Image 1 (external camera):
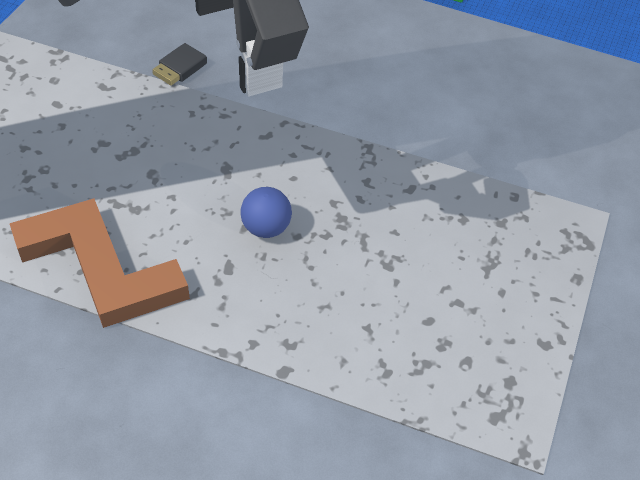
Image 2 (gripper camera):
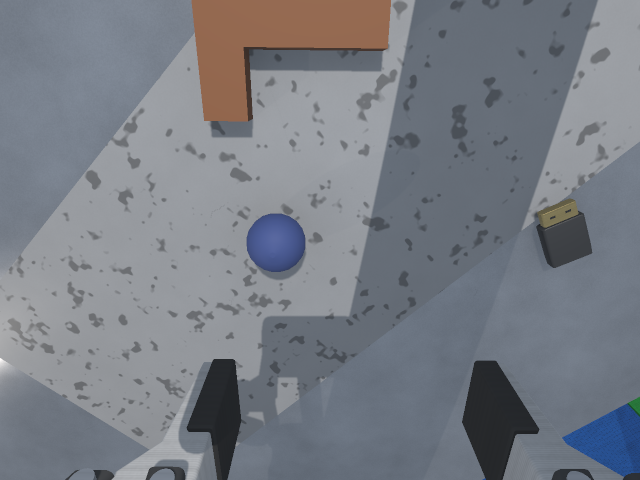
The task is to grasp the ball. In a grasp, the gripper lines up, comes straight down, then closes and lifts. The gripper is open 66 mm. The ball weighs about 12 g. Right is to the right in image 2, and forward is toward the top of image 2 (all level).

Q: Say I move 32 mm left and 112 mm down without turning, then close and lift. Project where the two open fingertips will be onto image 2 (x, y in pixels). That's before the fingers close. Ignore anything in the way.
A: (222, 240) and (339, 241)

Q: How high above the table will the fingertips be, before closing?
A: 19 mm

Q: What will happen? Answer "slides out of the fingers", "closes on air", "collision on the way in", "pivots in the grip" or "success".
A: success

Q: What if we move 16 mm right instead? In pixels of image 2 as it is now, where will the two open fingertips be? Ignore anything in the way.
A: (295, 390) and (523, 392)

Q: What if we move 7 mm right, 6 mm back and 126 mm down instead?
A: (293, 241) and (402, 242)

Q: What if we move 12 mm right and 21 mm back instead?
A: (282, 442) and (495, 443)

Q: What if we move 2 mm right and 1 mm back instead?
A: (245, 394) and (473, 395)
